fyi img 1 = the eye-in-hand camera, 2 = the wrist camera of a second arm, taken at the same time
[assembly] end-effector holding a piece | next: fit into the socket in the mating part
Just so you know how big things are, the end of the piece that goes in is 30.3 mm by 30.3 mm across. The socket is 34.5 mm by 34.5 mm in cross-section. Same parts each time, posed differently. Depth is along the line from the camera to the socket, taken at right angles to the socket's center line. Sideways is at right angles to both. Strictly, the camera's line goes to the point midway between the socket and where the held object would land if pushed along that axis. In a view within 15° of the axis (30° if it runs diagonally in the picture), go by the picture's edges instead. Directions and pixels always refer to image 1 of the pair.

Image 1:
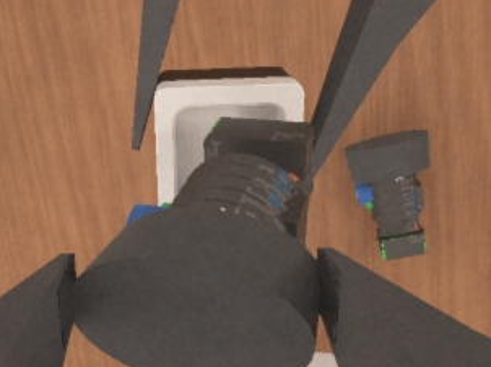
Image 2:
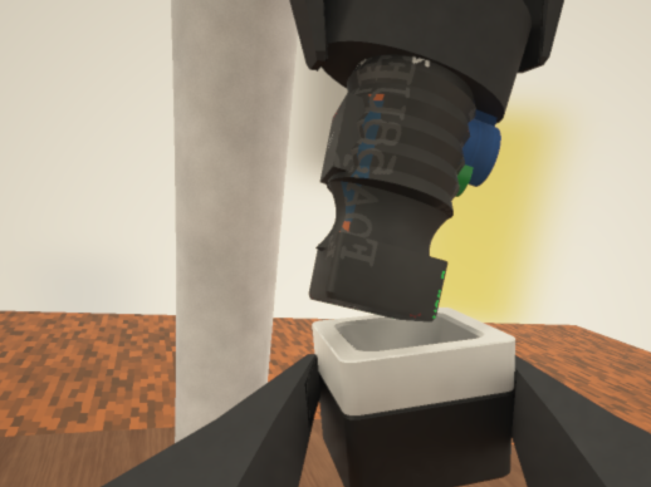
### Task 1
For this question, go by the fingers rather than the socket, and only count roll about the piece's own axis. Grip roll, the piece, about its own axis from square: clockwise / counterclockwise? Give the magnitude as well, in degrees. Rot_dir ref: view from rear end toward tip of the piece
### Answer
1.7° counterclockwise

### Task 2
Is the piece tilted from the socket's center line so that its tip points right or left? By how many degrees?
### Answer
20.8° right

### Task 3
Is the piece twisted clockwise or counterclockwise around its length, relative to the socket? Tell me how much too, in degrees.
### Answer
0.1° clockwise

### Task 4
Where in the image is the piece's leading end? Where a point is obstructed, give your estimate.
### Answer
(264, 162)

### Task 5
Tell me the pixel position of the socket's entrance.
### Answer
(228, 159)

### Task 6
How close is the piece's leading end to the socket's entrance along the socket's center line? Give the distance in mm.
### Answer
6.9 mm

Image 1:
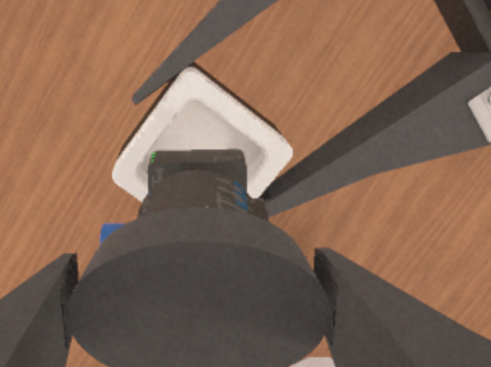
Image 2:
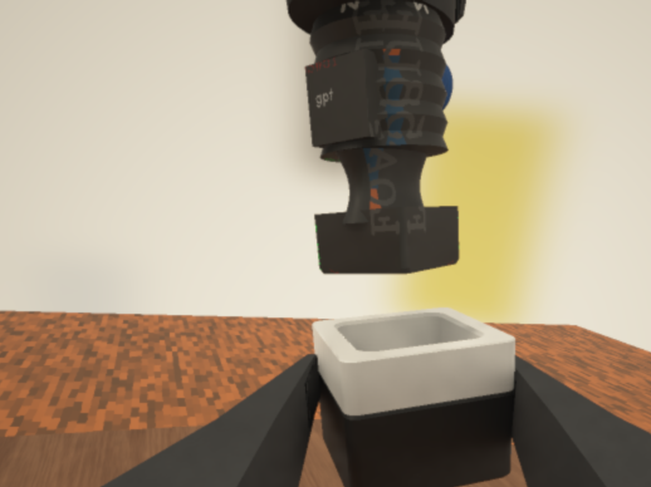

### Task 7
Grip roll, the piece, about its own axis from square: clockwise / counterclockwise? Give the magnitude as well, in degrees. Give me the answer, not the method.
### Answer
0.0°

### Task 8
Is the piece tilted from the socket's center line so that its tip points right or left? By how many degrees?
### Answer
1.7° right

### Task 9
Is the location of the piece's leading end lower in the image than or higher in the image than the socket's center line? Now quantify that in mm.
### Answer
5.3 mm lower

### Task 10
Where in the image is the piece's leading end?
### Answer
(197, 193)

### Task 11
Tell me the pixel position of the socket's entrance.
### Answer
(201, 164)

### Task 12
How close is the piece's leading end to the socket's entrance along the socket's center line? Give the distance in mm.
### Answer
16.9 mm

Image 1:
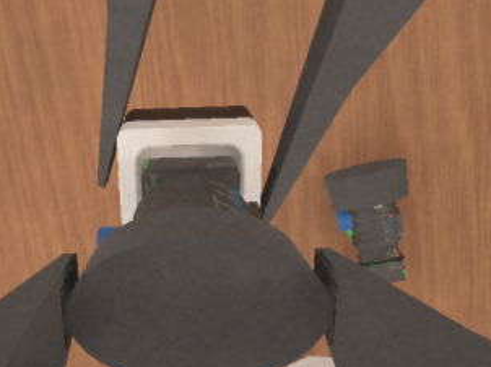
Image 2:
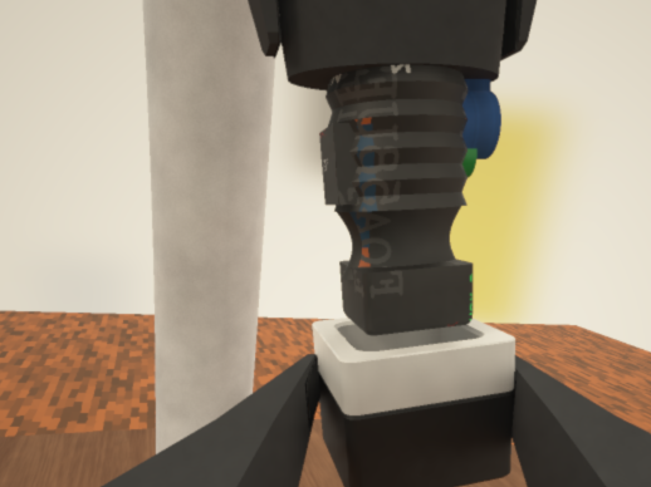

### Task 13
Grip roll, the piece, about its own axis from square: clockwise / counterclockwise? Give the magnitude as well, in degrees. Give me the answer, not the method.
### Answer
0.0°

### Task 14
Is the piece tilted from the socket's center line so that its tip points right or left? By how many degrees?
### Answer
0.0°

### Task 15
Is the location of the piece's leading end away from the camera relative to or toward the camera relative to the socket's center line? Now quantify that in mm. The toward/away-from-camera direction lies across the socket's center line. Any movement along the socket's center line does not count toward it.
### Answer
0.0 mm

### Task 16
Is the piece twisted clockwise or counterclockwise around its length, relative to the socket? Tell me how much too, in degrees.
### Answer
0.0°

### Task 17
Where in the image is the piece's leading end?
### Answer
(190, 200)

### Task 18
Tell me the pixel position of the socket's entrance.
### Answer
(190, 197)

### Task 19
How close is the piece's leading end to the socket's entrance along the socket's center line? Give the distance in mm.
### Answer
3.1 mm

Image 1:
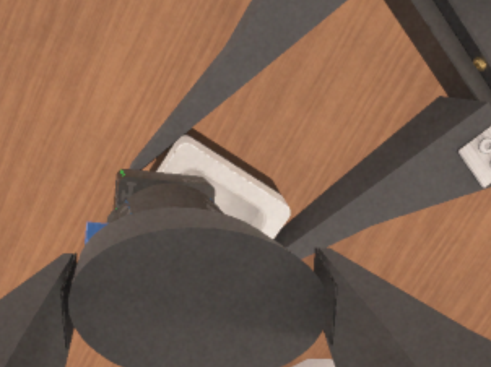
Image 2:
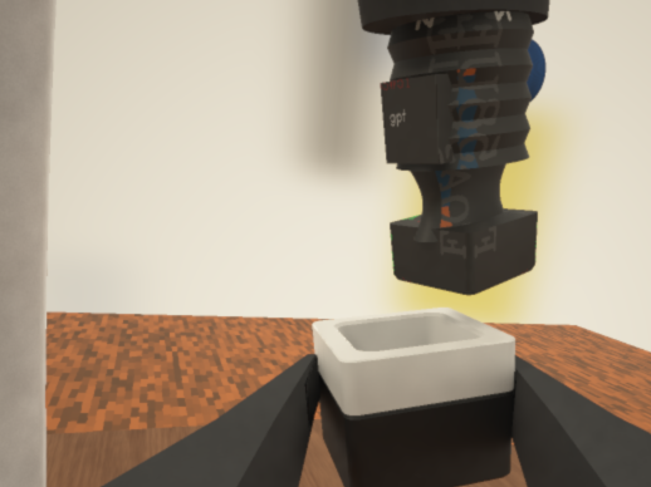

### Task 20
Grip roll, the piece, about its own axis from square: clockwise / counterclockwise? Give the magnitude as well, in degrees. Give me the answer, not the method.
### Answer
8.7° clockwise

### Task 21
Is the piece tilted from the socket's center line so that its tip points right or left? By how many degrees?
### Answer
7.6° left

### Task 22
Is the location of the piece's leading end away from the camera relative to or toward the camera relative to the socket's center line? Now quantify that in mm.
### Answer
10.6 mm toward

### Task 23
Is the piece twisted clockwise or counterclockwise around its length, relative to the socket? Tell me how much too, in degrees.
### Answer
25.2° counterclockwise

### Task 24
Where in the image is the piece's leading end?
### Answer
(157, 216)

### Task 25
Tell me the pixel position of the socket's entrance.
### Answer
(202, 229)

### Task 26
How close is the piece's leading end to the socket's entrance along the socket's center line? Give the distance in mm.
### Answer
14.2 mm

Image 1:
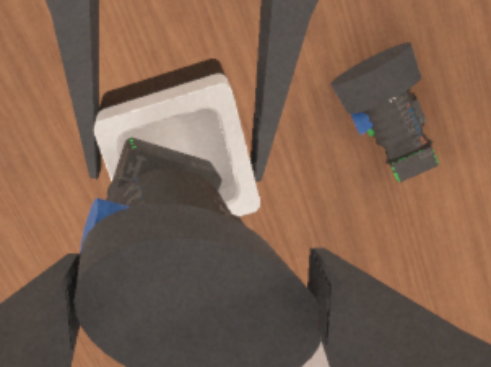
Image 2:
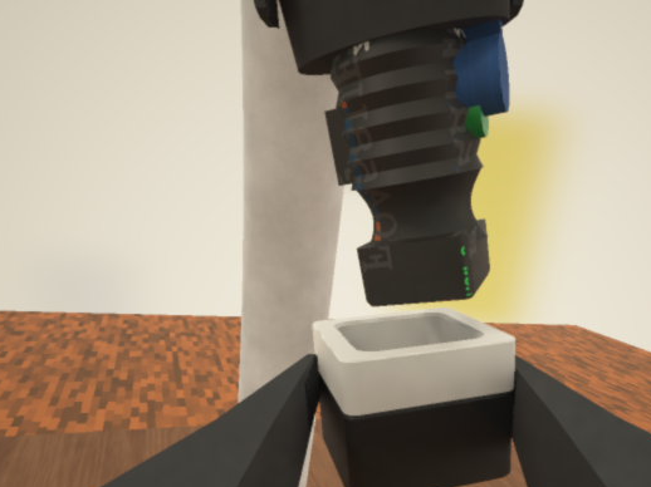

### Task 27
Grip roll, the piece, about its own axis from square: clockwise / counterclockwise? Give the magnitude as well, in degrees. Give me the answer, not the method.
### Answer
21.2° clockwise

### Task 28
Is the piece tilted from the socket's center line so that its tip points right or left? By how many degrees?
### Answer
7.1° left

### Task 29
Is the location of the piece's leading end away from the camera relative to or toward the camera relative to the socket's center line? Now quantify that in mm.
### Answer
3.3 mm away

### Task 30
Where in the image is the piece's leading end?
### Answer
(155, 190)

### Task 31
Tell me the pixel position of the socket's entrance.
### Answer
(179, 168)

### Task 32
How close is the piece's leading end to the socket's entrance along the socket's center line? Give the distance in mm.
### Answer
10.5 mm

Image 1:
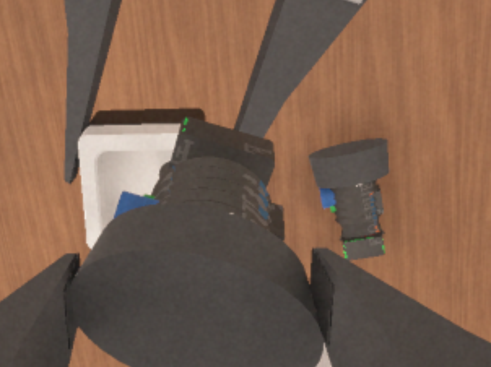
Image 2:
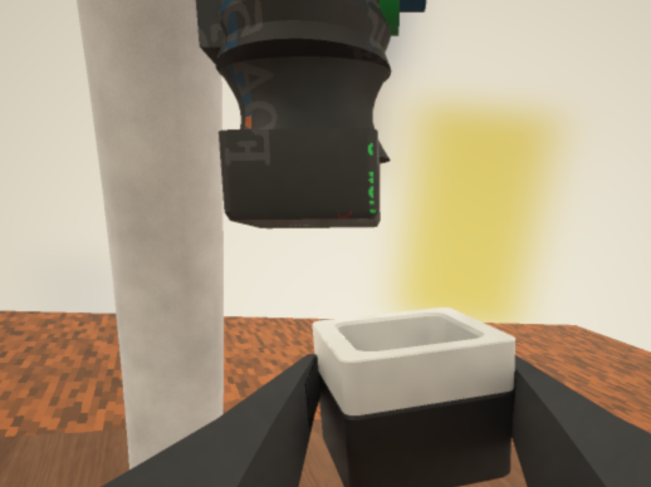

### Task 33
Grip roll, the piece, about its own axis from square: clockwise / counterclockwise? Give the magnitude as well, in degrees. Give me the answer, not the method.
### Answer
16.2° clockwise

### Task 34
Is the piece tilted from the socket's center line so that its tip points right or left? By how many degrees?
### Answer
2.9° right

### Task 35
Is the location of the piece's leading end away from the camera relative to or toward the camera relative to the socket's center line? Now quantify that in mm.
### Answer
23.8 mm toward

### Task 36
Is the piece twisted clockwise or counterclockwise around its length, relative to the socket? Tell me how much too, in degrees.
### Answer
16.7° clockwise

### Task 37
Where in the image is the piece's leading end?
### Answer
(216, 169)

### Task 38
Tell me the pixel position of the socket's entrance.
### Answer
(143, 195)

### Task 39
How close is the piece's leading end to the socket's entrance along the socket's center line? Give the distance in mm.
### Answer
31.6 mm
